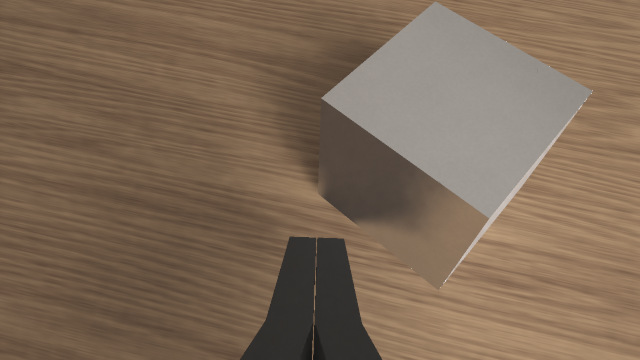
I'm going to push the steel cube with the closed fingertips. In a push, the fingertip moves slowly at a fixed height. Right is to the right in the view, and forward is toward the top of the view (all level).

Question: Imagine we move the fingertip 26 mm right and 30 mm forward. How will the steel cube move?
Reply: It slides along with almost no turn.
